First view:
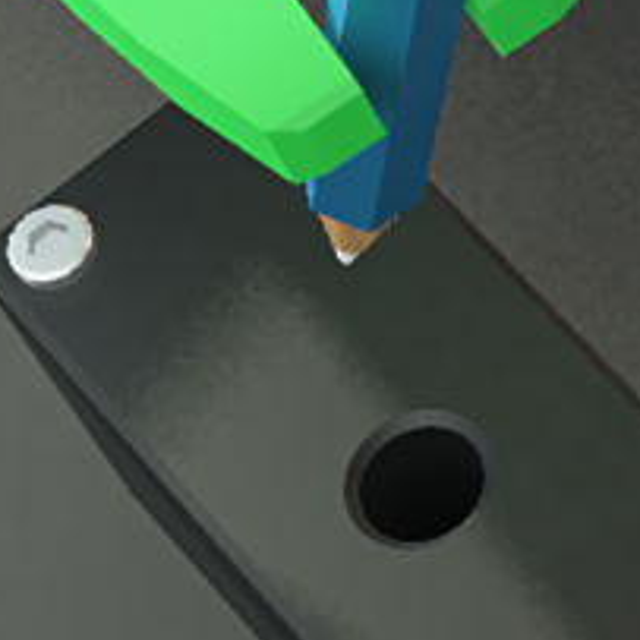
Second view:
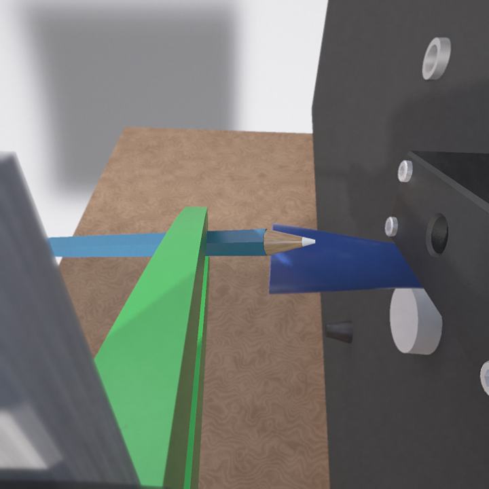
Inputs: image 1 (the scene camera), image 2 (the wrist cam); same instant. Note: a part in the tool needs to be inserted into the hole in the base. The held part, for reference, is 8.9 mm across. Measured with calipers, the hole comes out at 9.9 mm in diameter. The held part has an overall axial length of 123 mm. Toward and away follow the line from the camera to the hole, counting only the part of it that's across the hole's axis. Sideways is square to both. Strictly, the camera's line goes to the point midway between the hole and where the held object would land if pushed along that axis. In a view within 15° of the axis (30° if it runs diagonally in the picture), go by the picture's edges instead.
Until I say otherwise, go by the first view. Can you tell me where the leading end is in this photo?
[346, 257]
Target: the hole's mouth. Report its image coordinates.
[419, 478]
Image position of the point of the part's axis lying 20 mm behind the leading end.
[370, 136]
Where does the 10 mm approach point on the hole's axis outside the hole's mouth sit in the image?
[387, 423]
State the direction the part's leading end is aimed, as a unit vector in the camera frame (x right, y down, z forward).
[-0.26, 0.52, 0.82]
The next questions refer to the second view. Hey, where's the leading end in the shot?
[315, 241]
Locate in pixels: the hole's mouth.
[436, 235]
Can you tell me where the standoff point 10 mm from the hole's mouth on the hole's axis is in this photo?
[397, 233]
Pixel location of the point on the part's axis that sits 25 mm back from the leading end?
[232, 243]
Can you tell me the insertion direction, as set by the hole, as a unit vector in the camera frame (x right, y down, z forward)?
[1.00, 0.06, -0.07]
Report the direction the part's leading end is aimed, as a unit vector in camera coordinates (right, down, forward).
[0.92, -0.02, -0.39]
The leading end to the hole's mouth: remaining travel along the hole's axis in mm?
31 mm
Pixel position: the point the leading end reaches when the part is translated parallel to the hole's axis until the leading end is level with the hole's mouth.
[433, 248]
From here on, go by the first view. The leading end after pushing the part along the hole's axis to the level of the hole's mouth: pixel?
[449, 442]
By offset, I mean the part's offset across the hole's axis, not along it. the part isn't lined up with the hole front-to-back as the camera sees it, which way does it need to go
forward, toward the camera
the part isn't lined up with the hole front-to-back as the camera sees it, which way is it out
back, away from the camera
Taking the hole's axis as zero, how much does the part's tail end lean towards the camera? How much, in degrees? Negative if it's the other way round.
12
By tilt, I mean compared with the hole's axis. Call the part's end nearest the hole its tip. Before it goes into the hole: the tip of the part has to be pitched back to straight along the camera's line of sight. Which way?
Toward the lens
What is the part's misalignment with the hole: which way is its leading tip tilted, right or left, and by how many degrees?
Left, 15 degrees
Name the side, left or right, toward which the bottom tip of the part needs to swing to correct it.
right
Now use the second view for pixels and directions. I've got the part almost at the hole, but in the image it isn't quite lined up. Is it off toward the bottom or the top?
bottom
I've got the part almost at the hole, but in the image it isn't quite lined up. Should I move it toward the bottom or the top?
top
